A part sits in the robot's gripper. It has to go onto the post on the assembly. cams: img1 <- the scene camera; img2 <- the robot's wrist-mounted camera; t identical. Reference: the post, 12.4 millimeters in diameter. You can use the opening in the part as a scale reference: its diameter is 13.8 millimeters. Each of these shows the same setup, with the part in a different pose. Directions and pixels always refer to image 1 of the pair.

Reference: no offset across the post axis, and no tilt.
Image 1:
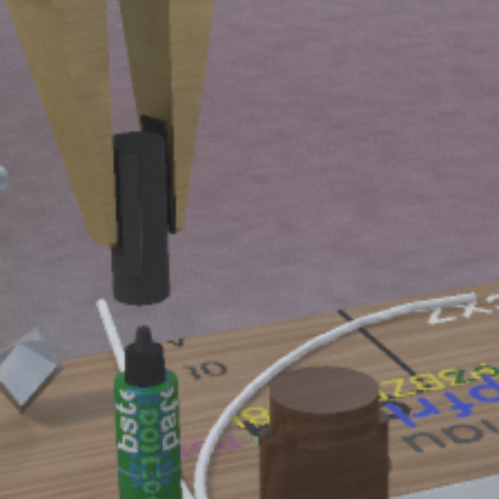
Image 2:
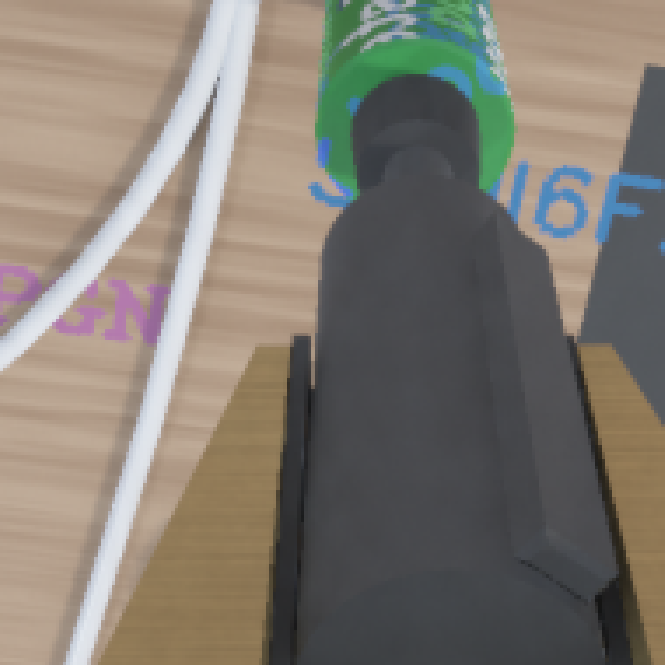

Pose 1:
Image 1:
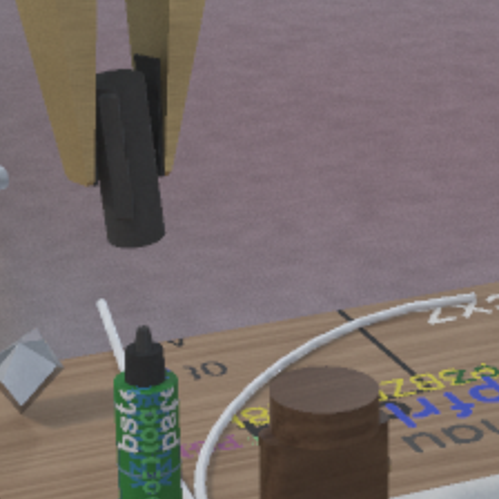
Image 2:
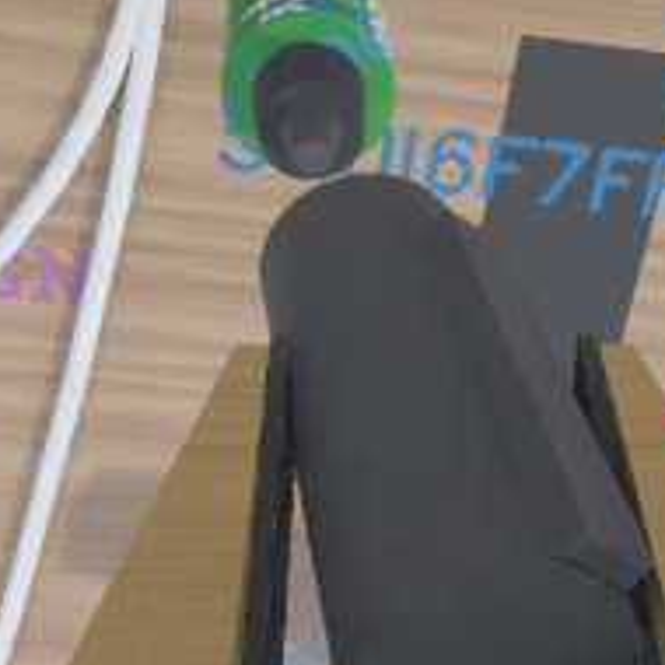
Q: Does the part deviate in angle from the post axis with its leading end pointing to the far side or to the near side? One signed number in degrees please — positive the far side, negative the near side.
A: 2
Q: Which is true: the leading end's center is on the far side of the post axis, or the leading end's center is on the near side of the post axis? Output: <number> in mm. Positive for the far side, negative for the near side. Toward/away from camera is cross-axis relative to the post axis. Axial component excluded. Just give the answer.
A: -5.5
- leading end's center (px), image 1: (136, 236)
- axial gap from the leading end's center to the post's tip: 30.6 mm

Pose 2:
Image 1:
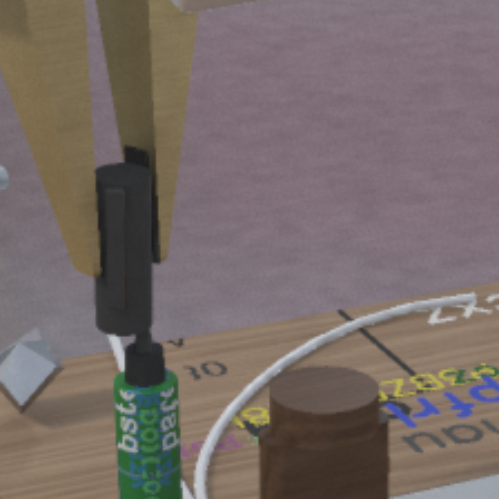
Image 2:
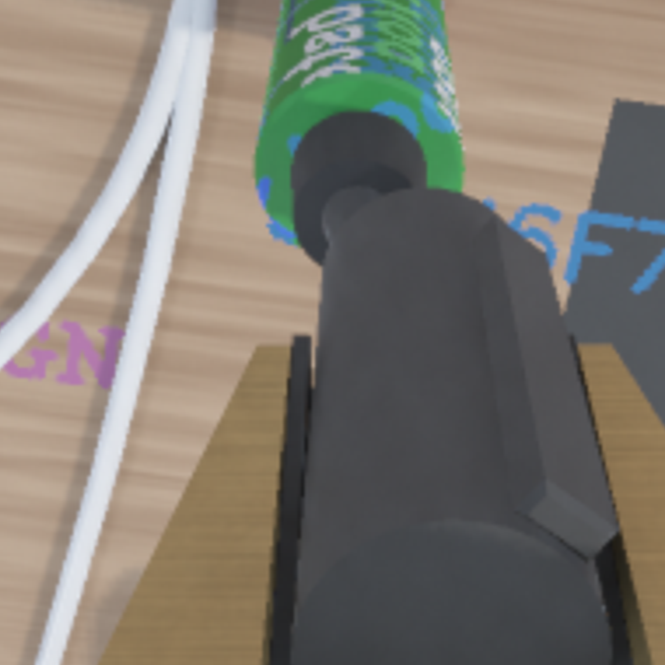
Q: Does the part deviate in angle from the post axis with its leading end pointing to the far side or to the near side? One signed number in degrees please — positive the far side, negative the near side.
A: 3
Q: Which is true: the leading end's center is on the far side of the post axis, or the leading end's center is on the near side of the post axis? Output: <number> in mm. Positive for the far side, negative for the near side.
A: -1.1
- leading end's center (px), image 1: (124, 324)
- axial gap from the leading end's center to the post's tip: 2.1 mm

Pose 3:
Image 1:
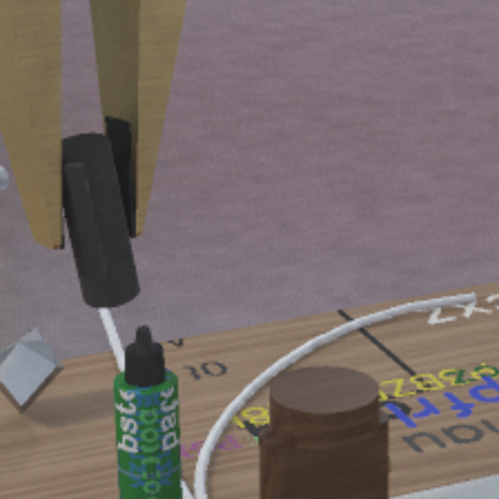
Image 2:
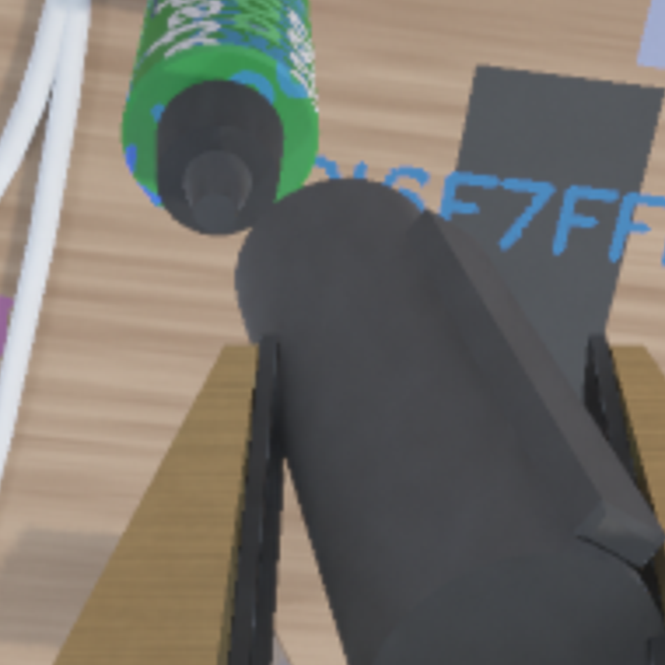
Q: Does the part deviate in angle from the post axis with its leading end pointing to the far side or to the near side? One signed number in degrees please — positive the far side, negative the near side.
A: 4
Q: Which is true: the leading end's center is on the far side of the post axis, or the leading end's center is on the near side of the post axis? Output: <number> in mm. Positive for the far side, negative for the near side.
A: -5.4
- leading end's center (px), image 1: (111, 295)
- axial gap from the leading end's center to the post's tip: 13.1 mm

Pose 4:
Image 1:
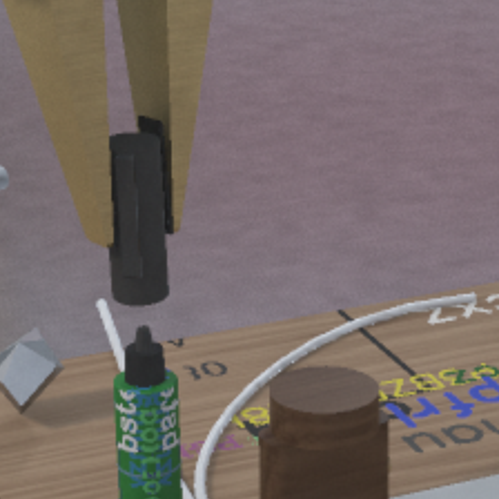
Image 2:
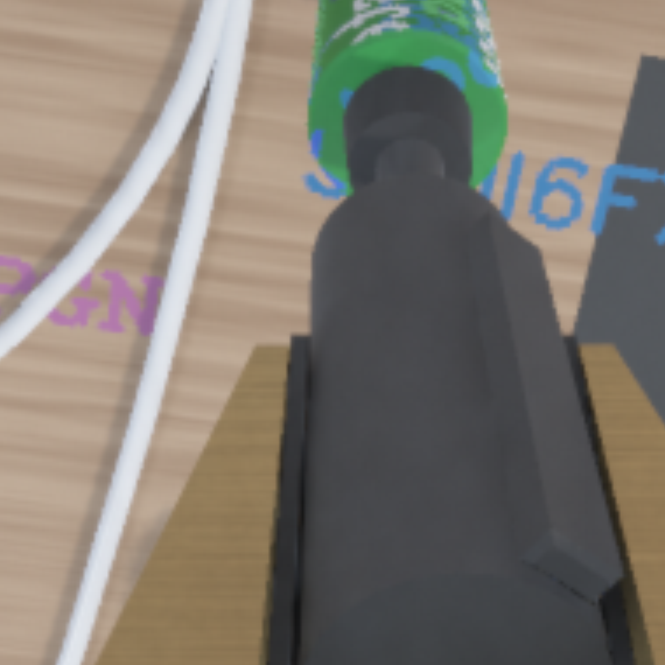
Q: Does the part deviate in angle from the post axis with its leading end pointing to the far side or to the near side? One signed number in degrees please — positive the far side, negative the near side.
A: 1
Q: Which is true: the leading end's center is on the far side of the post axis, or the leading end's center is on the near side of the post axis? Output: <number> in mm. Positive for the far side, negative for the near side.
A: 0.5
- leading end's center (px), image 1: (140, 295)
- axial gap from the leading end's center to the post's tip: 10.2 mm
